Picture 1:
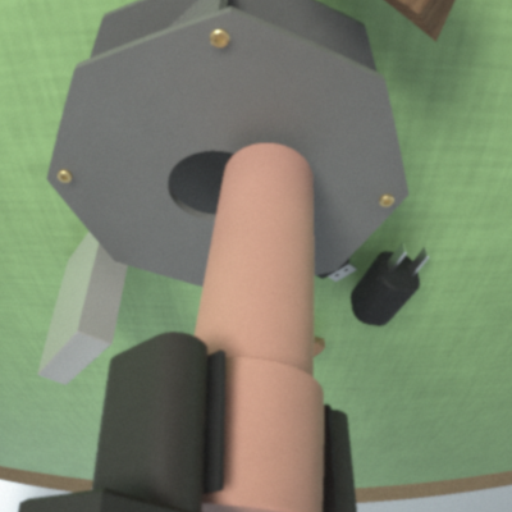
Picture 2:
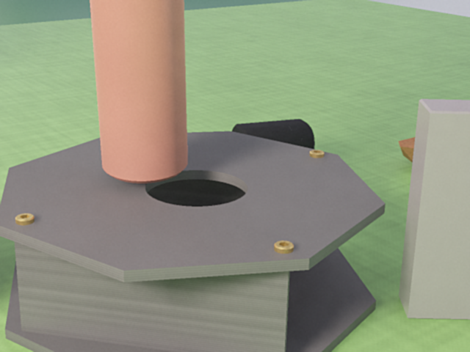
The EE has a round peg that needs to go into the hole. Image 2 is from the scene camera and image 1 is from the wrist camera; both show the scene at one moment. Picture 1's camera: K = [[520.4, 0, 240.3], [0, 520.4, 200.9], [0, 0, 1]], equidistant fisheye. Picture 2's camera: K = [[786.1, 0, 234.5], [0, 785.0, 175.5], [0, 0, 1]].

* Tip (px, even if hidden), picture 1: (268, 176)
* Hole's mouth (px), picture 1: (216, 188)
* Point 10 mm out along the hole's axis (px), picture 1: (214, 209)
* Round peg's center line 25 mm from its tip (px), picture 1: (264, 231)
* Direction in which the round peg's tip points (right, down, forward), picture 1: [0.09, -0.66, 0.74]
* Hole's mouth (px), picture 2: (196, 187)
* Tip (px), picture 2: (145, 166)
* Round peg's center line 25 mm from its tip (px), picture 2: (142, 96)
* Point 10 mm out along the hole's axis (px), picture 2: (196, 158)
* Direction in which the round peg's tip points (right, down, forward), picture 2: [0.00, 0.90, 0.43]
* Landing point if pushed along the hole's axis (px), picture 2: (145, 176)
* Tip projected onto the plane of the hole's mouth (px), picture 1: (268, 168)

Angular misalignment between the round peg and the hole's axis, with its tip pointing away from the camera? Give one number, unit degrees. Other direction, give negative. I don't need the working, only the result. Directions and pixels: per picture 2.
5

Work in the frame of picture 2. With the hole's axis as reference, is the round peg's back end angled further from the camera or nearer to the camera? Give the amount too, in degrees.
Nearer, 5°

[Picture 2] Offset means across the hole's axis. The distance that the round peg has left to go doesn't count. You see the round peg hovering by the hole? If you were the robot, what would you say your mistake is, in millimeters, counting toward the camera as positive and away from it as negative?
-10.2 mm

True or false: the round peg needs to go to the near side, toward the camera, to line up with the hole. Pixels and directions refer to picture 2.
True

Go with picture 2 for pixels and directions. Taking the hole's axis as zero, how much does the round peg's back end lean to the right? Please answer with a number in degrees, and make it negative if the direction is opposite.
-1

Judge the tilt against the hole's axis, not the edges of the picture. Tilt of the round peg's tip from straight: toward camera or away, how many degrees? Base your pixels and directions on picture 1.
Away, 4°

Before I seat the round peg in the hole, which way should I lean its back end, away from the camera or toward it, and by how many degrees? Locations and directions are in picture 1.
Away from the camera, by 4 degrees.
